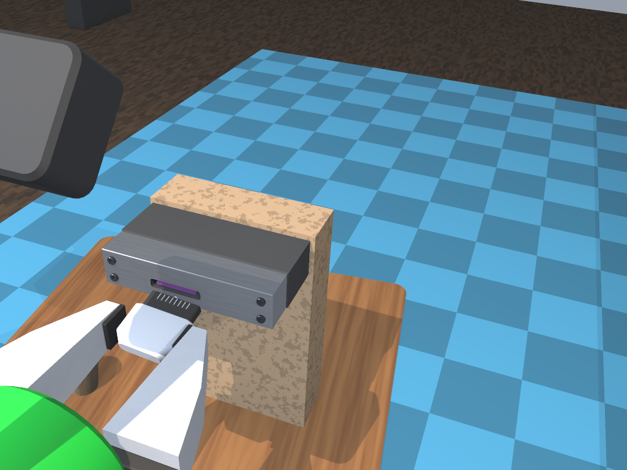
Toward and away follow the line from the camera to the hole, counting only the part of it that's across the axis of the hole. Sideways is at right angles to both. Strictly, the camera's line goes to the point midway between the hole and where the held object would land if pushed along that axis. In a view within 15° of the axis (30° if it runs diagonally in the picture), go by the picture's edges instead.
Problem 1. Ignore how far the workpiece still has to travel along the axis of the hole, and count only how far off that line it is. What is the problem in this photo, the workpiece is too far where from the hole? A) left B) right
B
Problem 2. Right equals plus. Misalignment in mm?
4.2 mm
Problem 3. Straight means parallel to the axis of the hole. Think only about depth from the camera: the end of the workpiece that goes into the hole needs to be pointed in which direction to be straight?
Away from the camera
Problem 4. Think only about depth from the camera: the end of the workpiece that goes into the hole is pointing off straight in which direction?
Toward the camera
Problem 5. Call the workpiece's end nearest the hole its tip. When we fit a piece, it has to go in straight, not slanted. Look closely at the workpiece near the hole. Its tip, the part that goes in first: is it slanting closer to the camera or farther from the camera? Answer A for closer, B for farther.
A
